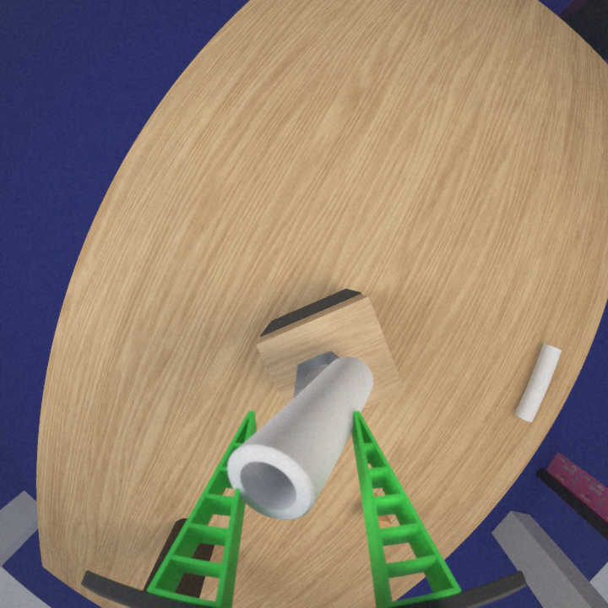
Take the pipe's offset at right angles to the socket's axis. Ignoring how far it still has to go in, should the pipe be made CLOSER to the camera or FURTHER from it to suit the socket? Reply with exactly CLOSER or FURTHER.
FURTHER
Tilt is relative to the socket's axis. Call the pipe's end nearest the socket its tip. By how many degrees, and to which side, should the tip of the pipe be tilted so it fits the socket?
21° to the left
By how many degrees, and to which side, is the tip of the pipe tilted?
21° to the right
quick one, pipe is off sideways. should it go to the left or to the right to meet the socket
to the left
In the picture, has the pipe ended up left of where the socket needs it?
No
